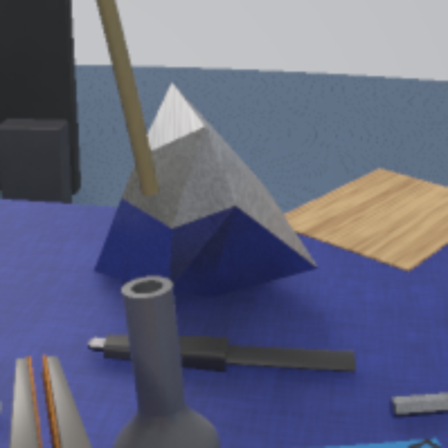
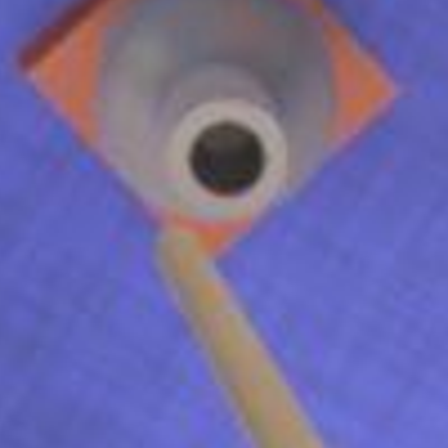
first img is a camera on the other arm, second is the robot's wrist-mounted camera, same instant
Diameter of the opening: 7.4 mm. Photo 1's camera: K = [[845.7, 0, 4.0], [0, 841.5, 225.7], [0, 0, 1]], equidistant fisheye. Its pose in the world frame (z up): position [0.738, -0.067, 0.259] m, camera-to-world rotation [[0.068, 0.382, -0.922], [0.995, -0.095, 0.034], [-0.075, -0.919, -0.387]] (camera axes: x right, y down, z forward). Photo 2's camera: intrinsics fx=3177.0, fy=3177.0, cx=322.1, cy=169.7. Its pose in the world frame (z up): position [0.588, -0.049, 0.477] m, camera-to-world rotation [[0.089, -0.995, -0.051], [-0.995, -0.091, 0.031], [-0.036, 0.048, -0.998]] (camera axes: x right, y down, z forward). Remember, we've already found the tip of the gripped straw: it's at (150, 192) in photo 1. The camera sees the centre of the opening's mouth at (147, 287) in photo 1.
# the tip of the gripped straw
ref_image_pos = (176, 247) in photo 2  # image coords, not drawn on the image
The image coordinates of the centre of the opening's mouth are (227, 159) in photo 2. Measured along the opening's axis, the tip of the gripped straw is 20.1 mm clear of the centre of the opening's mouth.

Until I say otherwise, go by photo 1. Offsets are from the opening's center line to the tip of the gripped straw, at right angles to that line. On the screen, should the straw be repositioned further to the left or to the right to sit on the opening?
It should be repositioned further to the left.
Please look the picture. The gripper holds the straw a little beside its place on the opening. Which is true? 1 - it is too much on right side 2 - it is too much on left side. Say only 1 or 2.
1
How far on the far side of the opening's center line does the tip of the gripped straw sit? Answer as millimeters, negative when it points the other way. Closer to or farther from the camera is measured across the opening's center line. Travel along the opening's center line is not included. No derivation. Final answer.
6
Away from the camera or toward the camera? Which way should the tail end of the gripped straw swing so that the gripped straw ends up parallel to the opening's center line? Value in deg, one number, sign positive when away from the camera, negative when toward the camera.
2
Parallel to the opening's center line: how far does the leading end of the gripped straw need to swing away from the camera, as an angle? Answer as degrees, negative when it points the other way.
-2
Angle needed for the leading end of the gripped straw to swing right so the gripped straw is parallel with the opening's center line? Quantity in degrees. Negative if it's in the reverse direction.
-4
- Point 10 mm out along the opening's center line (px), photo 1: (141, 245)
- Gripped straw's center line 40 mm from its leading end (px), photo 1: (110, 18)
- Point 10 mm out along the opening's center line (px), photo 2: (230, 174)
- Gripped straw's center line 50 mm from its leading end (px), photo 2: (238, 358)
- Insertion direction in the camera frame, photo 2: [-0.06, -0.15, 0.99]
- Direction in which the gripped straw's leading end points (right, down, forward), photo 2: [-0.14, -0.14, 0.98]
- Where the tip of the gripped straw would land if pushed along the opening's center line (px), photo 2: (174, 211)
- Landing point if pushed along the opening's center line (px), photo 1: (161, 274)
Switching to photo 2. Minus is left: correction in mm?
5 mm
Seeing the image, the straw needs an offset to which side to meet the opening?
The right
